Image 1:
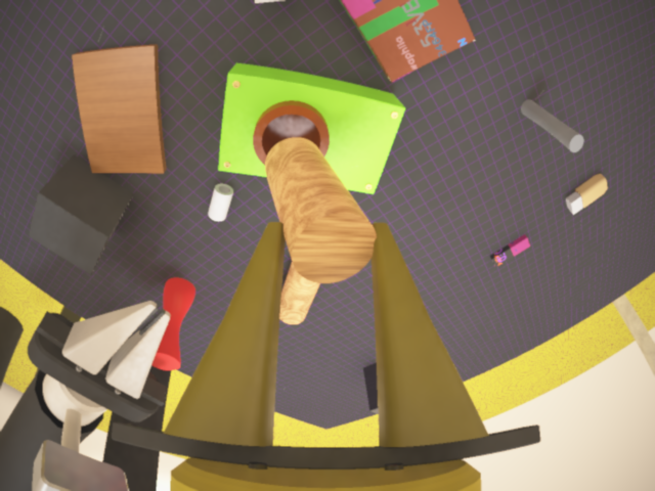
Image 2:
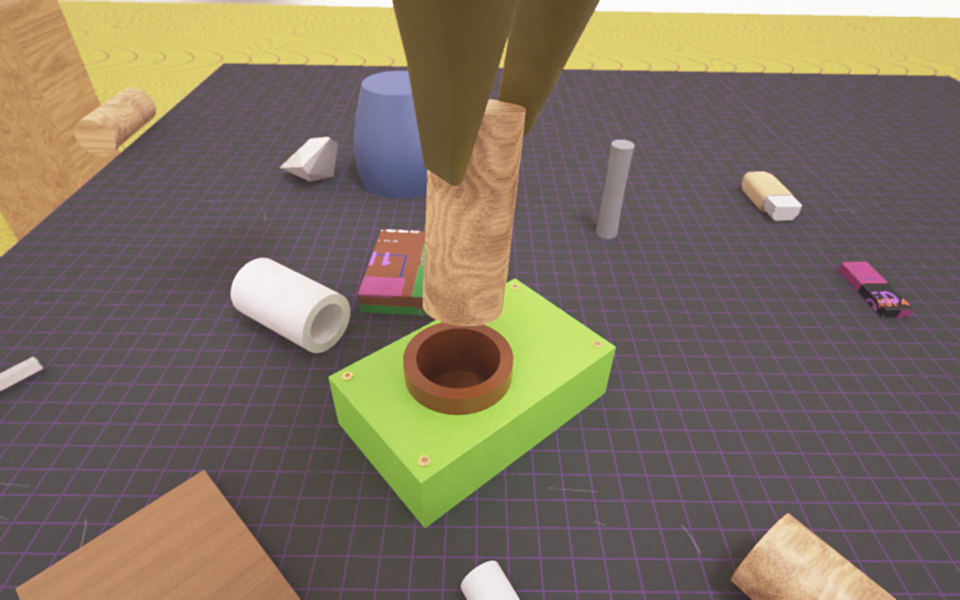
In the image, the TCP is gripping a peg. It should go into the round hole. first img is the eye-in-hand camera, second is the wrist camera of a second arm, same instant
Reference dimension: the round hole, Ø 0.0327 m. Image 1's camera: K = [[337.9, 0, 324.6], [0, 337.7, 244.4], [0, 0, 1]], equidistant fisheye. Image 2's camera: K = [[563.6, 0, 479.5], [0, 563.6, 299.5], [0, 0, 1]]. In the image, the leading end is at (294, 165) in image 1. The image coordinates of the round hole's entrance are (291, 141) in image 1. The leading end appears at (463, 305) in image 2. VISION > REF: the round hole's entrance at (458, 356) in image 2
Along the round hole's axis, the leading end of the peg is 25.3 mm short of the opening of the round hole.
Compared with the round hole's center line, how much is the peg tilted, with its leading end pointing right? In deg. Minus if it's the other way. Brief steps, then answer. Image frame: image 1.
Leading end at (294, 165)
50 mm back along its center line: (320, 219)
If it were straight, that would be at (294, 229)
The difference has a component of 25.9 px right
At about 2.7 px/mm, that's 25.9 / 2.7 = 9.6 mm
Its tail end leans asin(9.6 / 50) = 11° that way, so its leading end points left
Answer: -11
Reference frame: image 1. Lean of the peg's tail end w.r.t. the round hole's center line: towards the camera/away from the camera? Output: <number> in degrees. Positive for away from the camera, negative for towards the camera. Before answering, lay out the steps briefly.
Leading end at (294, 165)
50 mm back along its center line: (320, 219)
If it were straight, that would be at (294, 229)
The difference has a component of 8.0 px towards the camera
At about 2.12 px/mm, that's 8.0 / 2.12 = 3.8 mm
Its tail end leans asin(3.8 / 50) = 4° that way, so its leading end points away from the camera
Answer: -4
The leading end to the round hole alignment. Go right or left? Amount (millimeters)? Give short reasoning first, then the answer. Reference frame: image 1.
Leading end at (294, 165), round hole at (291, 141)
Gap along the axis ≈ 25.3 mm
Pushed straight in, it lands at (294, 143)
Its miss has a component of 3.0 px right
Scale that way ≈ 1.81 px/mm
Offset = 3.0 / 1.81 = 1.7 mm
Answer: Left, 1.7 mm
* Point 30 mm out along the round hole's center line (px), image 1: (290, 167)
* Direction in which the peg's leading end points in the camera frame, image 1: [-0.27, -0.60, 0.76]
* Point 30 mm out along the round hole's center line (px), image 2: (457, 296)
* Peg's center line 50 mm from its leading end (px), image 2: (473, 167)
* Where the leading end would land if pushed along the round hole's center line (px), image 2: (463, 355)
